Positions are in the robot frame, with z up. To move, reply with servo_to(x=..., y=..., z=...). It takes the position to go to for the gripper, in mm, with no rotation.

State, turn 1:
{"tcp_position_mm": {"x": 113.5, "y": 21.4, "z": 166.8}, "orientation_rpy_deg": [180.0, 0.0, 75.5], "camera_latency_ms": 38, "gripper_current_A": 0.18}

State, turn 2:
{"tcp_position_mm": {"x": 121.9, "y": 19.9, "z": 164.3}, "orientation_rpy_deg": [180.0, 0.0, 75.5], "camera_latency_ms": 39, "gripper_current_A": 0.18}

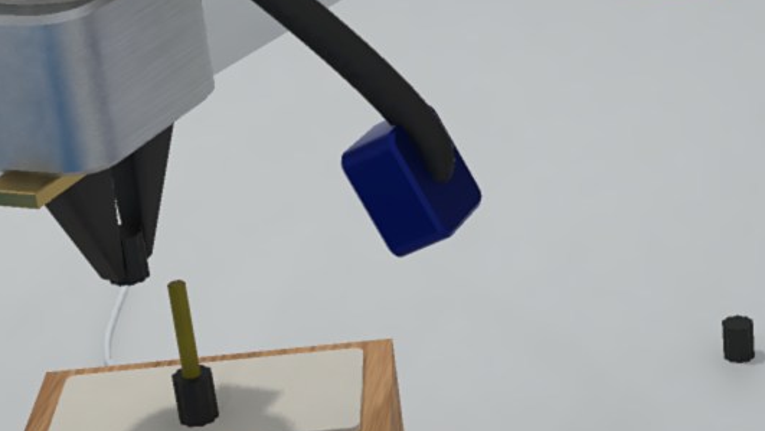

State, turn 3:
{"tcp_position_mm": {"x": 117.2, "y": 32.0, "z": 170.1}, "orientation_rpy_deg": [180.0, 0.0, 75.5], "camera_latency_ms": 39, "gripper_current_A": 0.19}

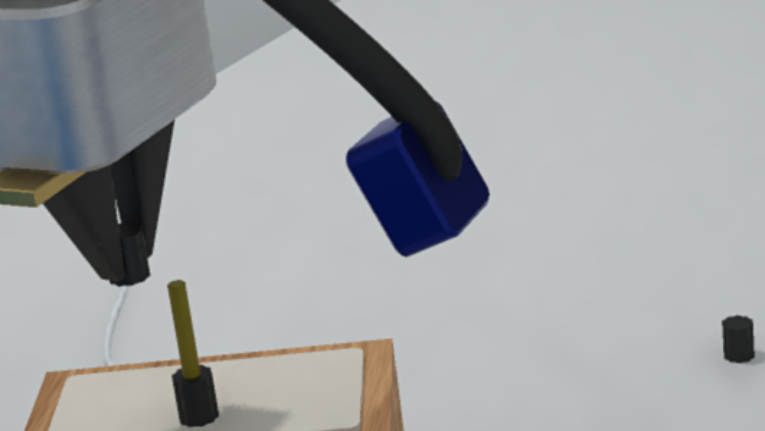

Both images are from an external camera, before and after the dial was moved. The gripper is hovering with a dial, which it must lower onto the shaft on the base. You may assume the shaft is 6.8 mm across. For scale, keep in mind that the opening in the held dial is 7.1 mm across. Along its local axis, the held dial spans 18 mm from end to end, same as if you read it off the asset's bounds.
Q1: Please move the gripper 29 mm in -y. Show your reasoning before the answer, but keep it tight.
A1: Now at {"x": 117.2, "y": 32.0, "z": 170.1}
Move by {"x": 0.0, "y": -29.0, "z": 0.0}
x: 117.2 + 0.0 = 117.2
y: 32.0 - 29.0 = 3.0
z: 170.1 + 0.0 = 170.1
Answer: servo_to(x=117.2, y=3.0, z=170.1)
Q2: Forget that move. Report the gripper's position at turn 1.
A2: {"x": 113.5, "y": 21.4, "z": 166.8}
